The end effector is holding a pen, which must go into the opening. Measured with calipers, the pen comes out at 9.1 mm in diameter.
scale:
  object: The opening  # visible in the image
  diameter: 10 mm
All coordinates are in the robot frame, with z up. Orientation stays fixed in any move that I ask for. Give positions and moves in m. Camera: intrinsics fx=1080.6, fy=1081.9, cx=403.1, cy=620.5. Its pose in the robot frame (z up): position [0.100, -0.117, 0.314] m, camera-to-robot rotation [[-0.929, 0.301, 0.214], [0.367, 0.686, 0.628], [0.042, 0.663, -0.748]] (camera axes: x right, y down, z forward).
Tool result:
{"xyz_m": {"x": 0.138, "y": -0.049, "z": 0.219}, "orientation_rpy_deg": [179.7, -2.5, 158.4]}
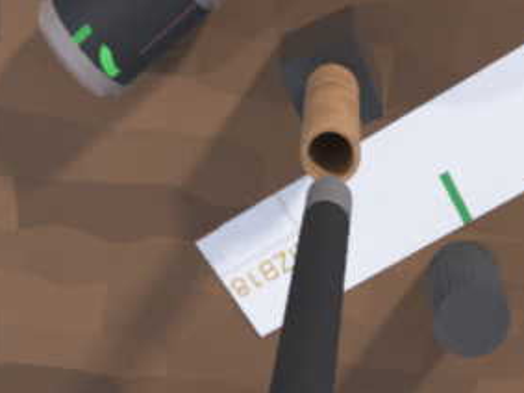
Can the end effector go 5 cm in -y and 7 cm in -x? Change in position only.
{"x": -0.070, "y": -0.050, "z": 0.000}
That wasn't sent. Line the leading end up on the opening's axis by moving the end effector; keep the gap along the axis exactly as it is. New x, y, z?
{"x": 0.138, "y": -0.049, "z": 0.219}
